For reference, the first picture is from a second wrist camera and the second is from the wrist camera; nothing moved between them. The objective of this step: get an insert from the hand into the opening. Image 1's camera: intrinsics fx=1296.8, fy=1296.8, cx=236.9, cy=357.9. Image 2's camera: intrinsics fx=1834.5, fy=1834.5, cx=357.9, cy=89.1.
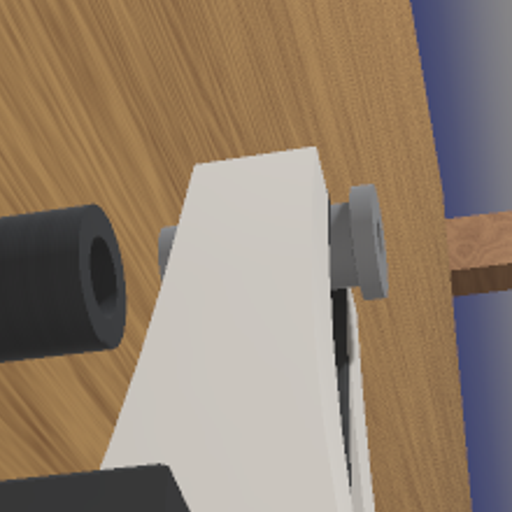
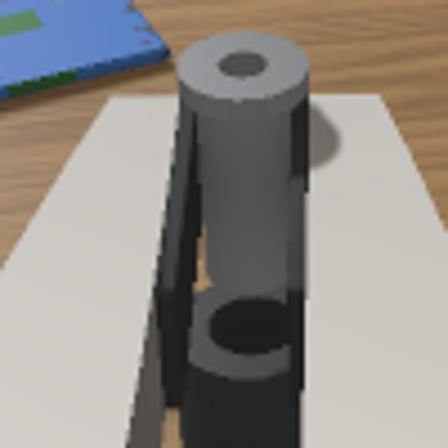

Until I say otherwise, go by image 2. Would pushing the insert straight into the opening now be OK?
Yes. It's lined up and straight, so push it straight in.

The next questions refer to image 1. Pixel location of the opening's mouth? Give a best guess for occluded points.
(103, 276)

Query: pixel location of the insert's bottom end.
(169, 268)

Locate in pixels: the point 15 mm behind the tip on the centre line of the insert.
(322, 248)

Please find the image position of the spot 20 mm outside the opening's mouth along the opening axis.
(305, 250)

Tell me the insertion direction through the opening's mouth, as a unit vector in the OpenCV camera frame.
[-0.97, 0.11, 0.21]

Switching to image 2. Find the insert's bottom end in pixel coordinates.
(250, 265)

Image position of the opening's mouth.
(253, 325)

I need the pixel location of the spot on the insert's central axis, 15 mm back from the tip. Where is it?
(245, 120)

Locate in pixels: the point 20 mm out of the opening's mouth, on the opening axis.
(245, 137)

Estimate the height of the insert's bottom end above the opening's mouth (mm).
6.7

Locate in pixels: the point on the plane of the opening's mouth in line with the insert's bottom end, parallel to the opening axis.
(253, 325)

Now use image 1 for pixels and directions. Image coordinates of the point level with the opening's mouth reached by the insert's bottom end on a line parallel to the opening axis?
(103, 276)
